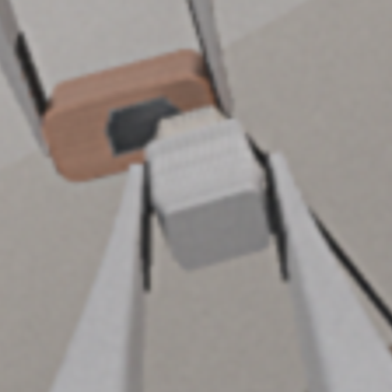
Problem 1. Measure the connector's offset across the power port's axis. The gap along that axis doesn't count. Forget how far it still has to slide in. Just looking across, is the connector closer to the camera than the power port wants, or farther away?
closer
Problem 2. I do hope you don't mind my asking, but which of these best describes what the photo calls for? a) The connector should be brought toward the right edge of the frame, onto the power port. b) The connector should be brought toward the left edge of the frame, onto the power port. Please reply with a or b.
b
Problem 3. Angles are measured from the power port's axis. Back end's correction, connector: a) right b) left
b
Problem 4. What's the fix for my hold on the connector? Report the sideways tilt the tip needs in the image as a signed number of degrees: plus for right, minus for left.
5°
